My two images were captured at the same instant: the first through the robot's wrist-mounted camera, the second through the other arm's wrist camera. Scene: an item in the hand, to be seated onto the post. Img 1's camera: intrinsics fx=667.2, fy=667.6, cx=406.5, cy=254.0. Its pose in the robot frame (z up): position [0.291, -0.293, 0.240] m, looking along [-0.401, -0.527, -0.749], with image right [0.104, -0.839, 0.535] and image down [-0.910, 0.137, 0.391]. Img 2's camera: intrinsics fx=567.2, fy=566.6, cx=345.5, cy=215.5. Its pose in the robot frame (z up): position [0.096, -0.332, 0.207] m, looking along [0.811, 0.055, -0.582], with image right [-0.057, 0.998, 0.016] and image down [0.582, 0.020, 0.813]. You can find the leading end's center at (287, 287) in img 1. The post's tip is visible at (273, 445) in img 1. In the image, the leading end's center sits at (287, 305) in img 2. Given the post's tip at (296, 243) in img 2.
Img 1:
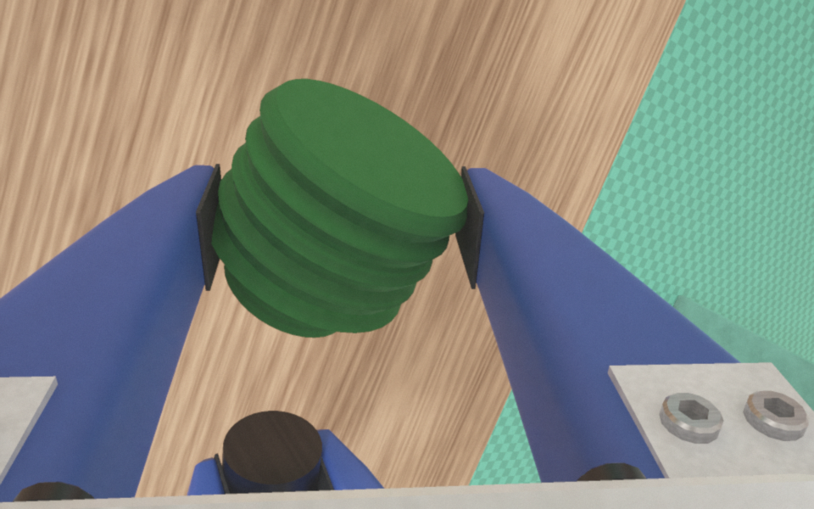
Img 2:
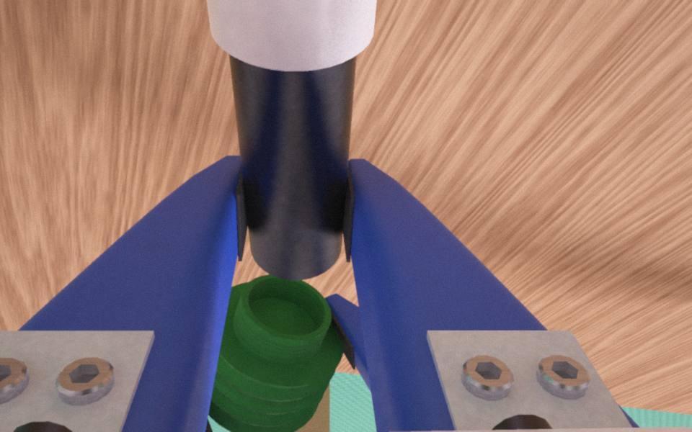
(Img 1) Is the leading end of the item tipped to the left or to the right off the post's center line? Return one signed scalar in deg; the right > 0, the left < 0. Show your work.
Leading end at (287, 287)
30 mm back along its center line: (366, 160)
If it were straight, that would be at (302, 135)
The difference has a component of 66.3 px to the right
At about 6.14 px/mm, that's 66.3 / 6.14 = 10.8 mm
Its tail end leans asin(10.8 / 30) = 21° that way, so its leading end points to the left
Answer: -21

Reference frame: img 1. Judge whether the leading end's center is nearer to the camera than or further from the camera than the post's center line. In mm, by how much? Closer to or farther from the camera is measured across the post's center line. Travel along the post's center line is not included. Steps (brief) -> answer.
Img 1: leading end at (287, 287), post at (273, 445)
Img 2: leading end at (287, 305), post at (296, 243)
Let g be the gap along the axis, d the offset away from img 1's camera, and s the offset to the right in img 1
s ≈ -0.1 mm
In img 1 it looks 28.0 mm out along the axis: 0.69 g + 0.72 d = 28.0
In img 2 it looks 16.4 mm out along the axis: 0.64 g - 0.71 d + 0.3 s = 16.4
Solving: g = 33.4 mm, d = 6.9 mm
Answer: further, 6.9 mm

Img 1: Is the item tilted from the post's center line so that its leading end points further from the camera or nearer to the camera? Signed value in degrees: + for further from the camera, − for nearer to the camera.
5

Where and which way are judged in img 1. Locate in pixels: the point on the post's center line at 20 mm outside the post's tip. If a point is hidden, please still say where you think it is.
(280, 368)

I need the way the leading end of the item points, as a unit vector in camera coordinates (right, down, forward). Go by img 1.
[-0.52, 0.72, 0.46]

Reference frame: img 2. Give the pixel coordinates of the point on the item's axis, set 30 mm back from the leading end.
(258, 378)

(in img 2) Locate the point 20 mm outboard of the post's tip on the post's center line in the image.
(297, 296)

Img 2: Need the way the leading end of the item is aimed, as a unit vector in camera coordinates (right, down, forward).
[0.33, -0.79, -0.51]

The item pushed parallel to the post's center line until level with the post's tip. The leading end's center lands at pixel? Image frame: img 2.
(284, 221)

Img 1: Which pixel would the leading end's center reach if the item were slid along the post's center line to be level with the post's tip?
(275, 420)

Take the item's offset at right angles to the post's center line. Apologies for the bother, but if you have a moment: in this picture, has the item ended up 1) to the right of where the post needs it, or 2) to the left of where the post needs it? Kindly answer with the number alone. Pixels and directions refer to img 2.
2
